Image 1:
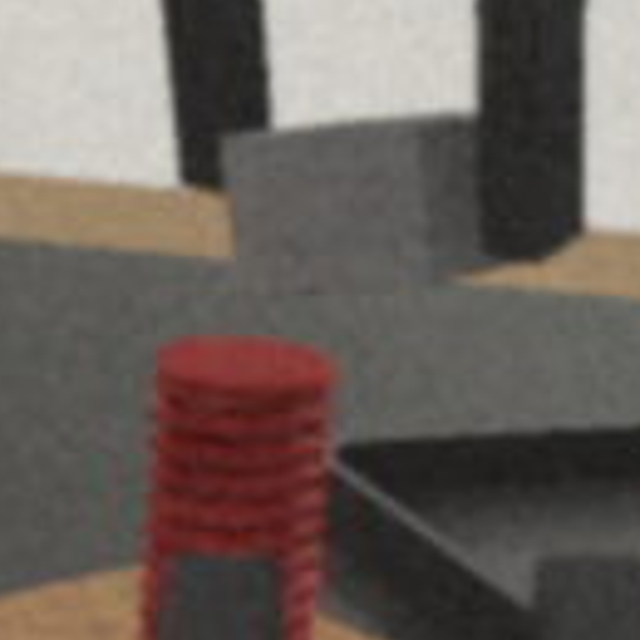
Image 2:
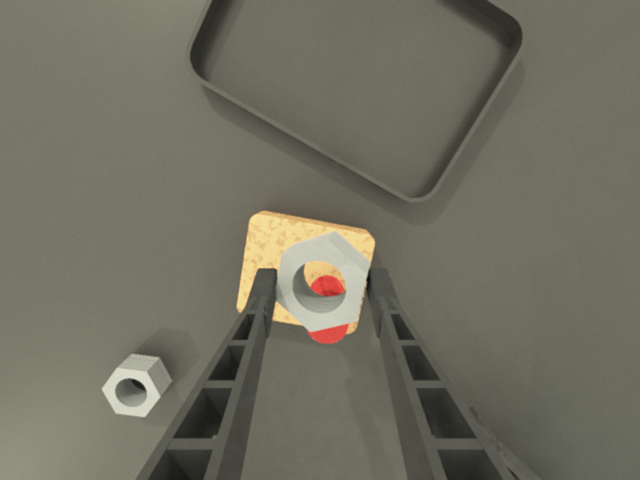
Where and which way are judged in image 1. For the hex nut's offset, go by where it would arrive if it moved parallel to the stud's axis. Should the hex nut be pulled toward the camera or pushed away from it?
pulled

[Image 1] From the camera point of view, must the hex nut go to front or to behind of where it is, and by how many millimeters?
To front, 20.7 mm

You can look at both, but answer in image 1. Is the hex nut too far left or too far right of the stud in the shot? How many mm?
Right, 14.8 mm

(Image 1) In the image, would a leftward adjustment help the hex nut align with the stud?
Yes

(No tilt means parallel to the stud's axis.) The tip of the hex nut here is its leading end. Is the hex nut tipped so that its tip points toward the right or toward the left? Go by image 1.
Its tip points toward the right.

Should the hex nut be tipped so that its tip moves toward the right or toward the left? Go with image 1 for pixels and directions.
Its tip should move toward the left.

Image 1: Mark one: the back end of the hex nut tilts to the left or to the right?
left

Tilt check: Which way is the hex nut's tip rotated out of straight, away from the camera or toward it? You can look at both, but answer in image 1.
The tip is rotated 5° toward the camera.
